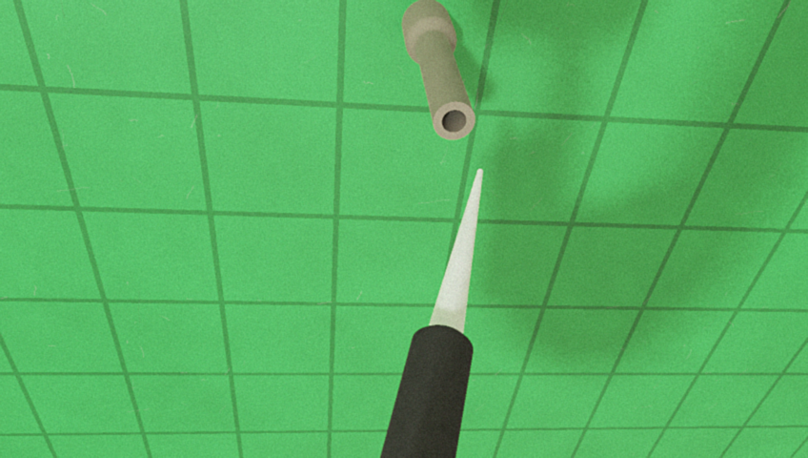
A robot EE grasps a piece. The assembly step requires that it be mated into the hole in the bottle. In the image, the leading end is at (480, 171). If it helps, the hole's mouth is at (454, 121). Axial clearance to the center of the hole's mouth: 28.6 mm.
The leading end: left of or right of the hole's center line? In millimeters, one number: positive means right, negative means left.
2.7

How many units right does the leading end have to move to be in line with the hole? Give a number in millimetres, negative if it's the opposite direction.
-2.7

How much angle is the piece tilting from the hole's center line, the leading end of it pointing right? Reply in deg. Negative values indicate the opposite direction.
17

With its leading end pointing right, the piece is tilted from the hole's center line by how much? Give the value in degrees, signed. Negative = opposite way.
17

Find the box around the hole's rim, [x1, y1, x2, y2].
[441, 109, 466, 132]

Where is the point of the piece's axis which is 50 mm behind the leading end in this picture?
(446, 326)

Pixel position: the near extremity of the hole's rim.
(450, 110)

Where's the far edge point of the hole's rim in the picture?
(457, 131)

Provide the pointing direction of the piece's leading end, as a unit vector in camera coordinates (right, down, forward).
[0.21, -0.64, 0.74]

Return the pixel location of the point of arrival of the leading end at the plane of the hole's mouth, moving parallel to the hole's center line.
(462, 116)
